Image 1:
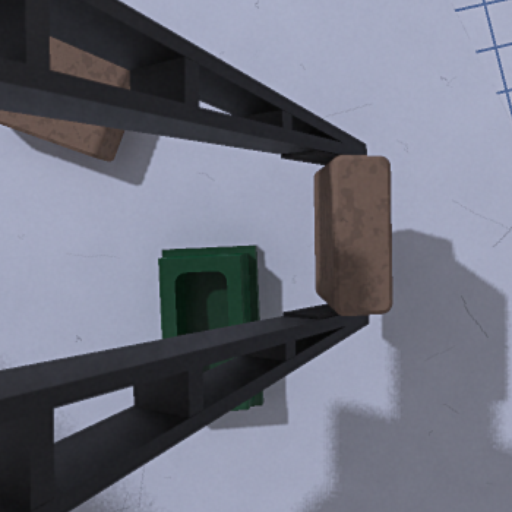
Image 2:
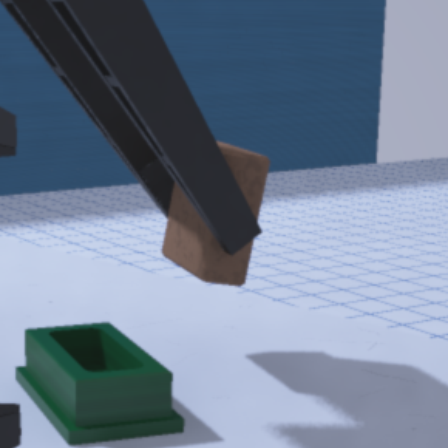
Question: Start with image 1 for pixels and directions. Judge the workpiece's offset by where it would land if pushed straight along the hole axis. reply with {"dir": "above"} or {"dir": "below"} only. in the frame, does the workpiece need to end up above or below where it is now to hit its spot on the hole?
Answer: {"dir": "below"}

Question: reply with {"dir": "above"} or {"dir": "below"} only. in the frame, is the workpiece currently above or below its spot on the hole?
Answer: {"dir": "above"}

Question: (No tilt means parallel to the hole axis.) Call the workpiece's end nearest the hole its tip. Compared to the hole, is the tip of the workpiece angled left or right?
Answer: Left.

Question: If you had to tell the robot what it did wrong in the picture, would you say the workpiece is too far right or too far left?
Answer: I'd say it's too far right.

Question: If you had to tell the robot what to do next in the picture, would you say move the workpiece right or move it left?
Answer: I'd say move it left.

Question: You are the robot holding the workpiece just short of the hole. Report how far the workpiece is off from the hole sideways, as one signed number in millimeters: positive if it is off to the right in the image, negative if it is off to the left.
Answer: +35 mm

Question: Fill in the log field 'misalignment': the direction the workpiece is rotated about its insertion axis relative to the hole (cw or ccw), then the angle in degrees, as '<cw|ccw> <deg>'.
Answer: cw 1.7

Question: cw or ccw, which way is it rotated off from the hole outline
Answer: cw
